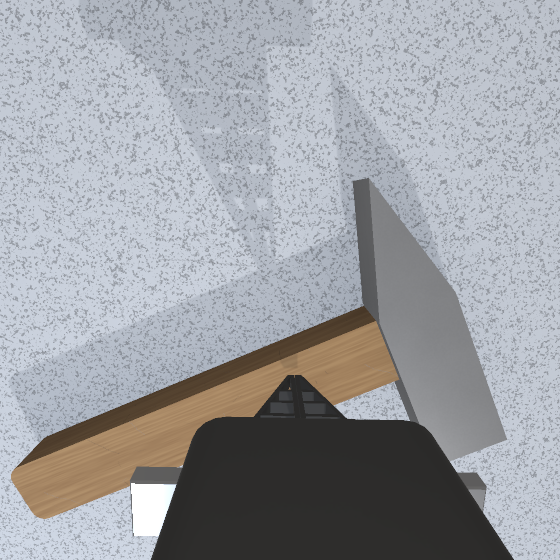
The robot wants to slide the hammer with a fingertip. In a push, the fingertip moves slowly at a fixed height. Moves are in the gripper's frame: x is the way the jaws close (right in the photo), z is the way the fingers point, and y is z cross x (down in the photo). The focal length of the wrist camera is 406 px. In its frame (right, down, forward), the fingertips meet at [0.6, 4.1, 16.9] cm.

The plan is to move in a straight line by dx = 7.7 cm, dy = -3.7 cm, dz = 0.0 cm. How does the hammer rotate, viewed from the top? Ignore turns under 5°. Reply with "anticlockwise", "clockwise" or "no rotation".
clockwise
